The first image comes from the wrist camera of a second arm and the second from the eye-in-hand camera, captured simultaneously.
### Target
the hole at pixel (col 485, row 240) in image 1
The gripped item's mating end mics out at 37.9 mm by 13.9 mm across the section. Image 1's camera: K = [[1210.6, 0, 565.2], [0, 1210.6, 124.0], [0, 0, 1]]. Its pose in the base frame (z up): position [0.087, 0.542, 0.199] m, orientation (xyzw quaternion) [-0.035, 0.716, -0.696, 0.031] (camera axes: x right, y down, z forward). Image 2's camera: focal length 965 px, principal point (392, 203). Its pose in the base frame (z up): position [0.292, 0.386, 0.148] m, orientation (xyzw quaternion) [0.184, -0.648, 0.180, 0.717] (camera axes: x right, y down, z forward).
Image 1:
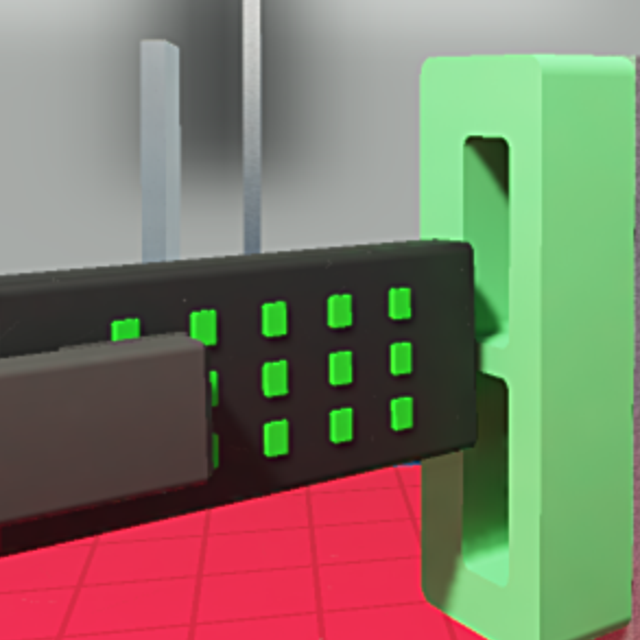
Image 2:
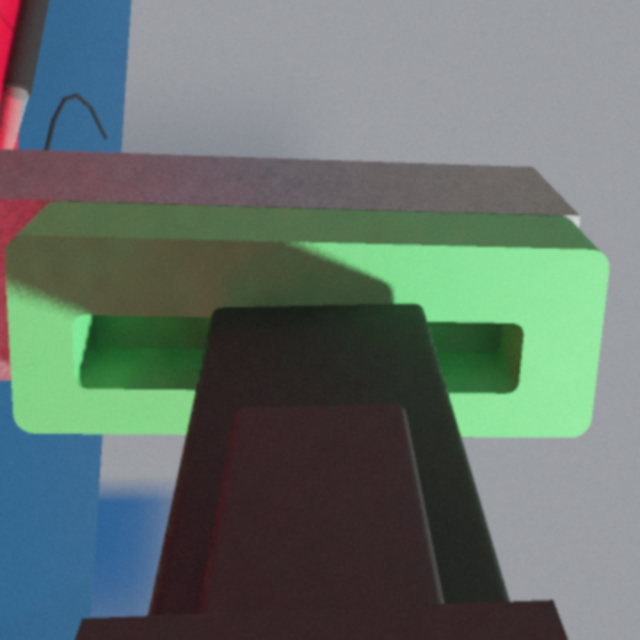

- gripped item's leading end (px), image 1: (455, 341)
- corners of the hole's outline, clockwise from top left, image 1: (463, 134), (509, 137), (509, 350), (462, 337)
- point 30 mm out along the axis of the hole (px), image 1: (341, 253)
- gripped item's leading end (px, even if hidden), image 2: (319, 338)
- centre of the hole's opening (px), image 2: (420, 357)
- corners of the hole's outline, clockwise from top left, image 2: (318, 319), (525, 323), (518, 394), (315, 391)
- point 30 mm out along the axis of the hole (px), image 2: (441, 437)
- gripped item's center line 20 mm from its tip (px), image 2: (321, 393)
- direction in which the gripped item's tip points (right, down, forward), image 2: [-0.09, -0.30, 0.95]
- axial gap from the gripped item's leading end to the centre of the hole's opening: 0.34 cm
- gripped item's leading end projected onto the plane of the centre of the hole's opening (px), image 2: (318, 331)
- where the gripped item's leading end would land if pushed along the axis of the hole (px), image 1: (470, 338)
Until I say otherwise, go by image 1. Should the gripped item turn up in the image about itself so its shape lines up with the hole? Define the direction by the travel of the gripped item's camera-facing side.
no
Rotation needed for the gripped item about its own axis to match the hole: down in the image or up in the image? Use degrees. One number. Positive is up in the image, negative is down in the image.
-2.3
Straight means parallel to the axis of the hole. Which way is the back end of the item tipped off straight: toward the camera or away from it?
The back end is tipped toward the camera.
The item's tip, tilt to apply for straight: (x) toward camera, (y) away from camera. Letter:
x
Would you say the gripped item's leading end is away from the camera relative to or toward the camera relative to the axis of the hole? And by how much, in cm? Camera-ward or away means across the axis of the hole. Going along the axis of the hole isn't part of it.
away, 0.86 cm
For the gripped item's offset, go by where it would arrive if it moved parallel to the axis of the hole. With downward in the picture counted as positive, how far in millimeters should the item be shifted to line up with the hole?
-17.7 mm
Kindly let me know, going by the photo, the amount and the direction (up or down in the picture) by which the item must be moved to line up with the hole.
Up, 17.7 mm
